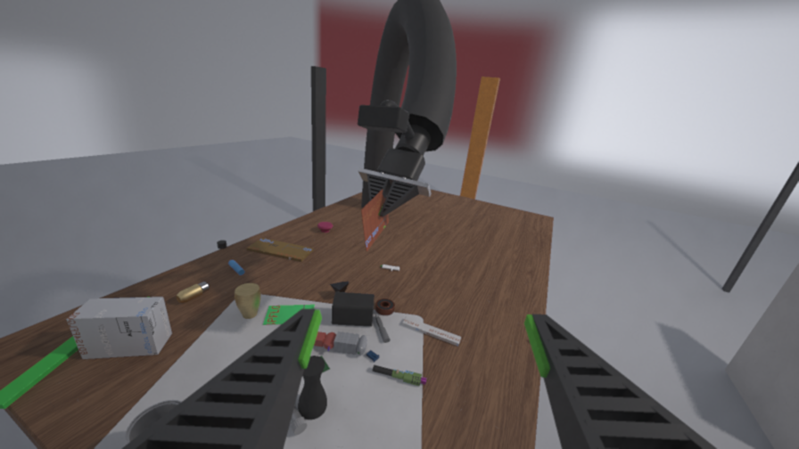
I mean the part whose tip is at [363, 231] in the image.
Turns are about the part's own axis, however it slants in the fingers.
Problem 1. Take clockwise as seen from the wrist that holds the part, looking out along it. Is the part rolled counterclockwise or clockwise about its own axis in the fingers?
clockwise

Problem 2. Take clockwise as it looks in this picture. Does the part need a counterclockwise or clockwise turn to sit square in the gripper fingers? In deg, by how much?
clockwise, 8.4°
